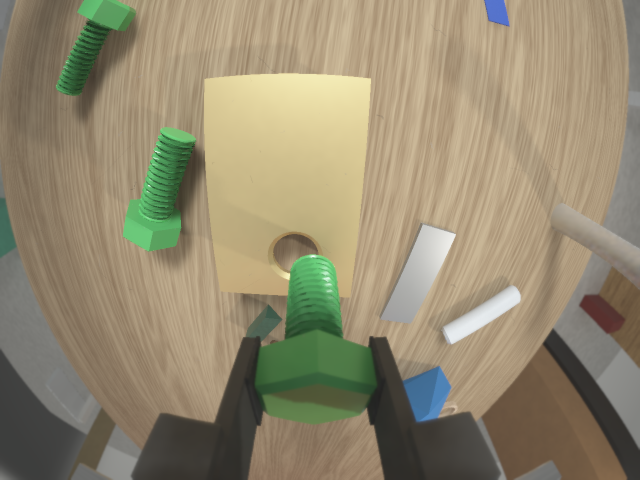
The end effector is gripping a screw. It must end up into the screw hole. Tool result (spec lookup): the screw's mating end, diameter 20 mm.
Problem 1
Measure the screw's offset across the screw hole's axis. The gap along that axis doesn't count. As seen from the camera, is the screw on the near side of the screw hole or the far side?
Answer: far
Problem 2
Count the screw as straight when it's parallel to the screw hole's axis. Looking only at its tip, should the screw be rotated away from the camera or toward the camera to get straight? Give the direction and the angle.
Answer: Away from the camera, 8°
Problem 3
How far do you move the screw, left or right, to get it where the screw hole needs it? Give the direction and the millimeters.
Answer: 8.2 mm left
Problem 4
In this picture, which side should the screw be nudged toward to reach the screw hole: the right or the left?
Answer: It should be nudged toward the left.
